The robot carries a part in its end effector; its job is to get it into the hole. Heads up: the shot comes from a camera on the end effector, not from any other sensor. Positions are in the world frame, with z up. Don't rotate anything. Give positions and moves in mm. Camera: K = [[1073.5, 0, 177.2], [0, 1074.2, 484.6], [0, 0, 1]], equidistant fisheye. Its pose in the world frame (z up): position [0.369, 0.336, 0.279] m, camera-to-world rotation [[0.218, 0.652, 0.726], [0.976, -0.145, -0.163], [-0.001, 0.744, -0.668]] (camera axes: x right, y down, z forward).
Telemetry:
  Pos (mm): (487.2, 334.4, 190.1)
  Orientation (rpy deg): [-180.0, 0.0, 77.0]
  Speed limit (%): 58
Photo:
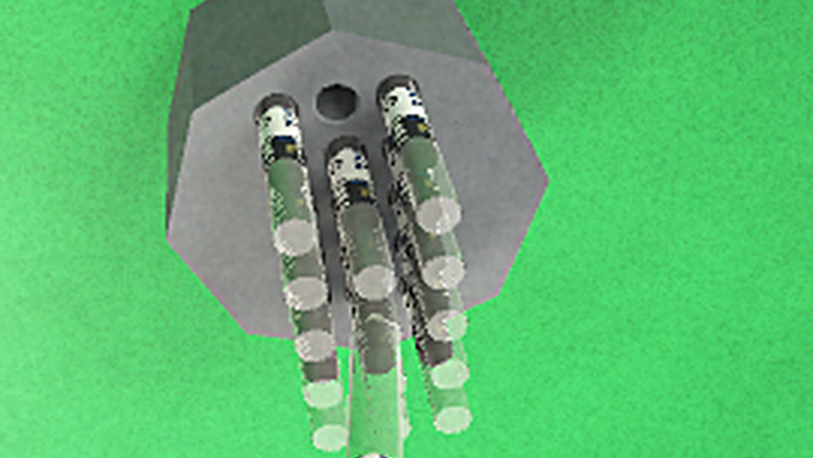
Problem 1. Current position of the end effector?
(487.2, 334.4, 190.1)
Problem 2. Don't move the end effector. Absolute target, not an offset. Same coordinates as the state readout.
(487.2, 334.4, 190.1)
